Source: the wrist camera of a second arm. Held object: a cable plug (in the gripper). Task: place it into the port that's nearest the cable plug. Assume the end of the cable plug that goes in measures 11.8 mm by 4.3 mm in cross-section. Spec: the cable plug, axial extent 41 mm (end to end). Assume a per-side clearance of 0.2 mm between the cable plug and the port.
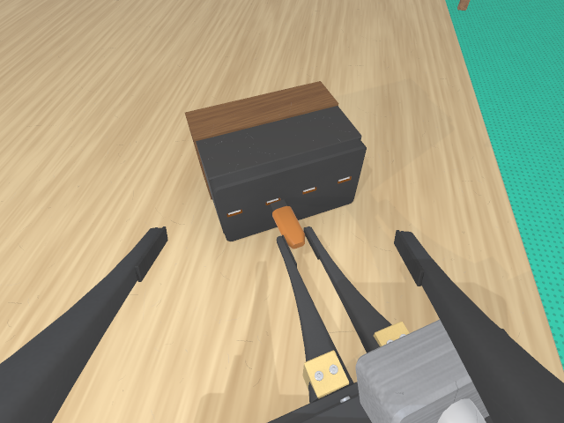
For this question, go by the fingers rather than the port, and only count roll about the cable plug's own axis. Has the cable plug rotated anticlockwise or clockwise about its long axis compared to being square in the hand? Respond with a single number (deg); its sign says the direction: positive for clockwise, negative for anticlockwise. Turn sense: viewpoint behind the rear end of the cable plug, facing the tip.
0
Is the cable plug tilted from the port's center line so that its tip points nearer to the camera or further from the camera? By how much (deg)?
further, 1°
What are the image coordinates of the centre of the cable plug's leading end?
(277, 202)
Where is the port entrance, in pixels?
(273, 201)
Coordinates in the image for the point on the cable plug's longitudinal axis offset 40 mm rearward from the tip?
(297, 244)
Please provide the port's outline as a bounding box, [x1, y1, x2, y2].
[265, 197, 280, 205]
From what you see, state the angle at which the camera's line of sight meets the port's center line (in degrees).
53°
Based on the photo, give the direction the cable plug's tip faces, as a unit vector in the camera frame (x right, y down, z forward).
[-0.36, -0.73, 0.58]
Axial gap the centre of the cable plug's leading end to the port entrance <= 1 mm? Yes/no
no
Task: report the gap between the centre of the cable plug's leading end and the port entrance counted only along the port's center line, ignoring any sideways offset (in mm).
2.8 mm
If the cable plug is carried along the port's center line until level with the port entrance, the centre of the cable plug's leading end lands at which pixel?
(276, 200)
